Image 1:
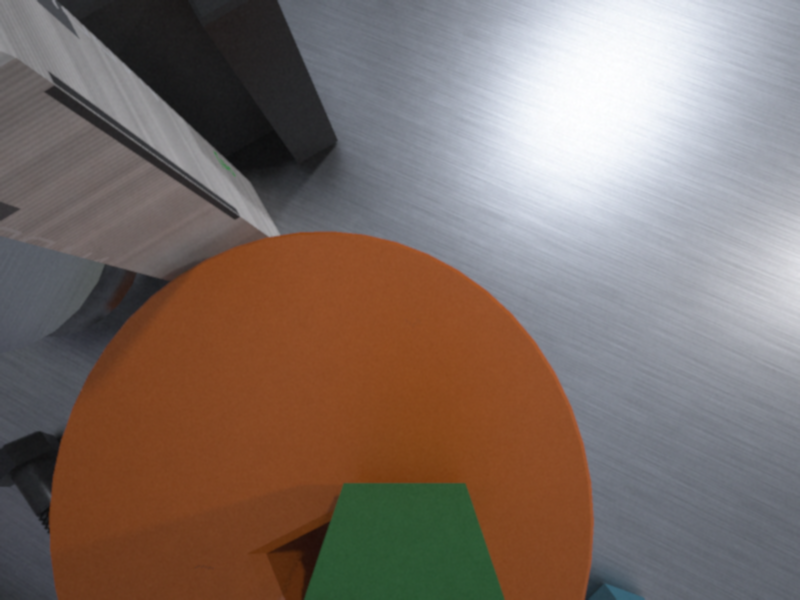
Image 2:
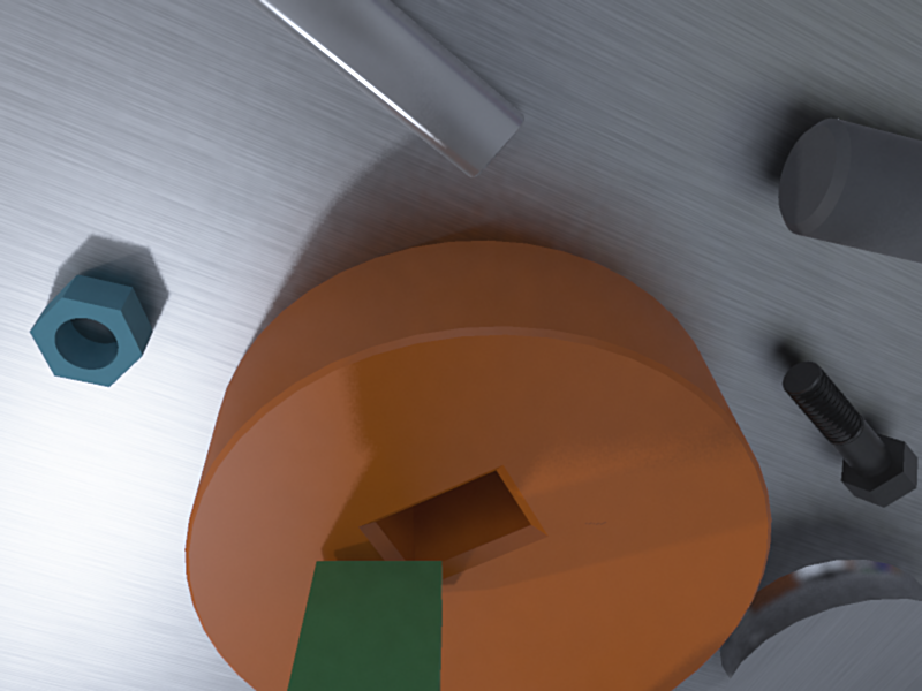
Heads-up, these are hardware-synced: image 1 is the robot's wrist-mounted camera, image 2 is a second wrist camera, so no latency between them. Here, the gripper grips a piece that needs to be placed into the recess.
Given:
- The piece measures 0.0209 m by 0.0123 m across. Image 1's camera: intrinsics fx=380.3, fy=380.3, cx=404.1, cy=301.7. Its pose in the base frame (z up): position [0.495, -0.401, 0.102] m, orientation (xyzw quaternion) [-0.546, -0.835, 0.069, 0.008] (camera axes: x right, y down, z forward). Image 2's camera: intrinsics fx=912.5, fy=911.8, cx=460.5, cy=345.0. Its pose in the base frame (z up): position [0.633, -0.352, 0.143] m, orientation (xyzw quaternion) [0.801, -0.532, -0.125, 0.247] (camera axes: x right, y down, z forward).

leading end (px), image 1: (404, 518)
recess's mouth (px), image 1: (333, 568)
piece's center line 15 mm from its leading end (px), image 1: (404, 582)
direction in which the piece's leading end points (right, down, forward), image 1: [0.00, 0.00, 1.00]
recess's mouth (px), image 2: (454, 531)
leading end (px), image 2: (380, 588)
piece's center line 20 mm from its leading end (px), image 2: (369, 677)
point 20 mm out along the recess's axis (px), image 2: (462, 626)
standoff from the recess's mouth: 0.0026 m
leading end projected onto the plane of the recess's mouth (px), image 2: (380, 577)
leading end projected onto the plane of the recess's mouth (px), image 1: (405, 511)
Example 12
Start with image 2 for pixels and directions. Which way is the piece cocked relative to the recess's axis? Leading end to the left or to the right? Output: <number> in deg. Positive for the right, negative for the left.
3.6
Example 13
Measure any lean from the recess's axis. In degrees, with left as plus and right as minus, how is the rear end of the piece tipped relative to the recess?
+3.6°
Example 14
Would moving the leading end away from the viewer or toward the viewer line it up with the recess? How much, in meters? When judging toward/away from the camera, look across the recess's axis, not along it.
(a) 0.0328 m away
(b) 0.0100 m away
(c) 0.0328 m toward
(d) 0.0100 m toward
d
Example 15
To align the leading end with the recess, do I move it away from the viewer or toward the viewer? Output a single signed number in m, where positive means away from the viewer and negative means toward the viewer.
-0.0100
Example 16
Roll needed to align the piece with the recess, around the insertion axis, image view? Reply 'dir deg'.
ccw 27.0
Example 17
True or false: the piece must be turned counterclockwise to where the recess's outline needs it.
True
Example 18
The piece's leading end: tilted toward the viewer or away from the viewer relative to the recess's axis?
away
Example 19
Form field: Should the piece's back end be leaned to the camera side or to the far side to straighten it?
The back end should be leaned 7.1° to the far side.
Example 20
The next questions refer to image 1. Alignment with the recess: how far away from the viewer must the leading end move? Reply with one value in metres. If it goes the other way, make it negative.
0.0133
